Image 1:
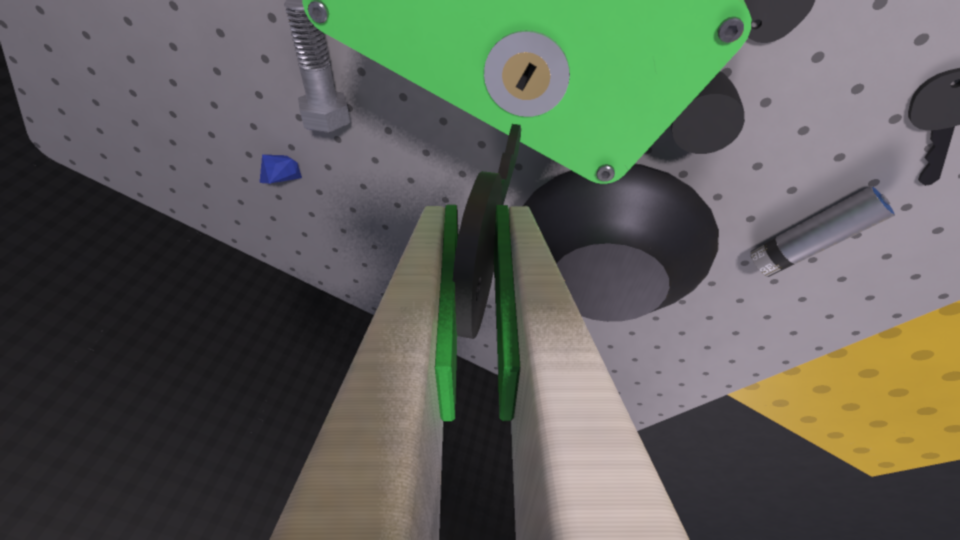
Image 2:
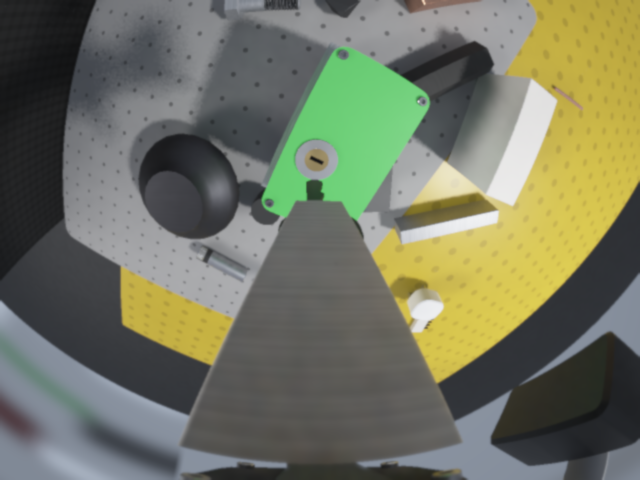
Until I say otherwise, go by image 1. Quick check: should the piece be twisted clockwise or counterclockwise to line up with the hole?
clockwise

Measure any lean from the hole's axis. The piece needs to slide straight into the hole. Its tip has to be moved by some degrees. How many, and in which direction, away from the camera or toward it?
3 degrees, toward the camera.

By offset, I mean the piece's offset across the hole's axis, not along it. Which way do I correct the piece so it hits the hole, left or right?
left

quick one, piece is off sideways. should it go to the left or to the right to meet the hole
to the left
